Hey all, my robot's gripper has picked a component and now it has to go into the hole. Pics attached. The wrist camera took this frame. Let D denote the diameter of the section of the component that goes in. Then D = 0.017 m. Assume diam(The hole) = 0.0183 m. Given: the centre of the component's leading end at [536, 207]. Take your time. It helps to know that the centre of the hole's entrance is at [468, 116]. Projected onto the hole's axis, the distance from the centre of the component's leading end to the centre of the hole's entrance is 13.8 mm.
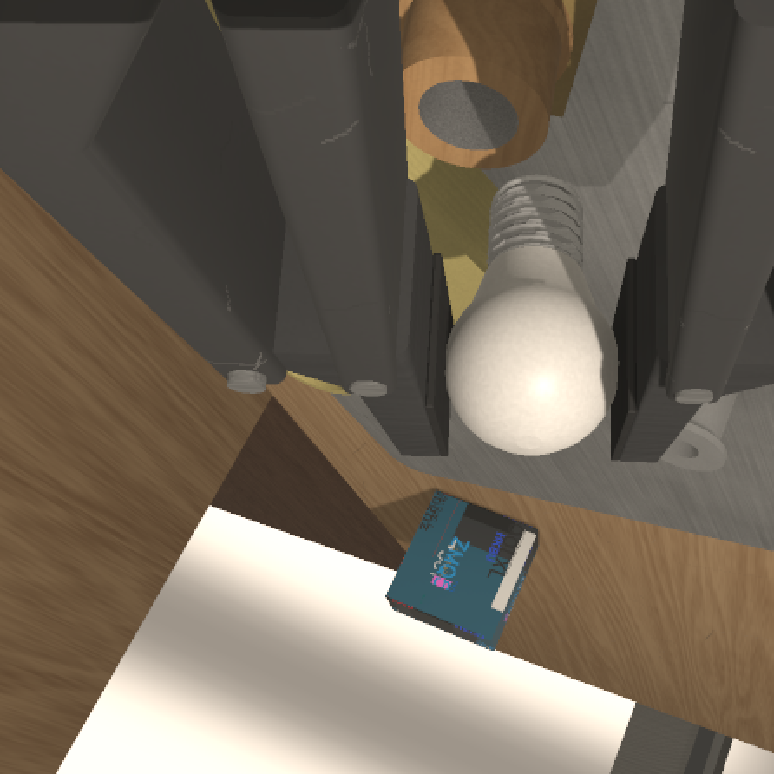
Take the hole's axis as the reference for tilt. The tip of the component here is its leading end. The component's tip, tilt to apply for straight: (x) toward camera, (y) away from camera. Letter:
x
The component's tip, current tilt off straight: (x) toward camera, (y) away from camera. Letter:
y
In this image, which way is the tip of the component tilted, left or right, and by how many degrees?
Left, 5 degrees
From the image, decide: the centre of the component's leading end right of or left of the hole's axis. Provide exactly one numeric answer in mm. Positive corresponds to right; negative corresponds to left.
14.9
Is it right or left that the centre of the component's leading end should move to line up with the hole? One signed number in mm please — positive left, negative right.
14.9
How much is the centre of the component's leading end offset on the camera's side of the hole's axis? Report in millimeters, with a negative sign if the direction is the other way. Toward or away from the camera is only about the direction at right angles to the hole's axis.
-3.3
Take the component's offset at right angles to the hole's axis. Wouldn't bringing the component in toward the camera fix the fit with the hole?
Yes
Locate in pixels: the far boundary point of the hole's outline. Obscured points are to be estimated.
[465, 148]
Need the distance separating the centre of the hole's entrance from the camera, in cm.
18.3 cm
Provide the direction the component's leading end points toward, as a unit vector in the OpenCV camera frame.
[0.04, -0.87, 0.48]
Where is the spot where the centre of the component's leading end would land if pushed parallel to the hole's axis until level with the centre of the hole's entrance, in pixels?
[546, 144]
